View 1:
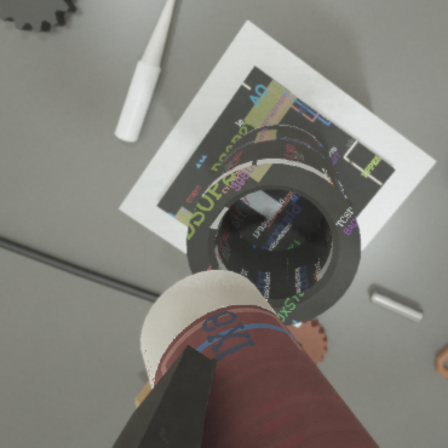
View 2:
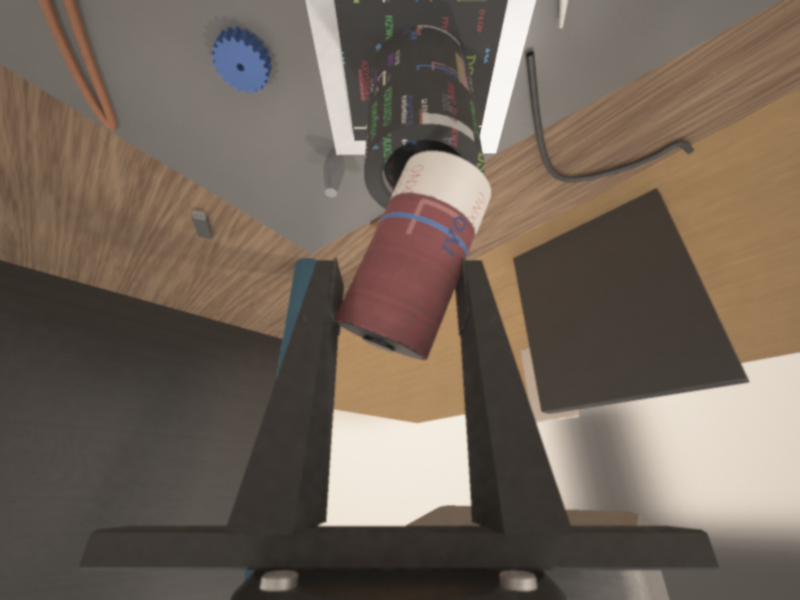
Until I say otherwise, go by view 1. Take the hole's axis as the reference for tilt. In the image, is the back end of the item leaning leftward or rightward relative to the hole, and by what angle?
Rightward, 26°
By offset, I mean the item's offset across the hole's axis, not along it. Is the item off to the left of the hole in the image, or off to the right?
It's off to the left.
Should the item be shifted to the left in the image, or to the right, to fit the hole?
It should be shifted to the right.
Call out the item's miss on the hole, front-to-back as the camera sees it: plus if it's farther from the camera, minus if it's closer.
+11.4 mm
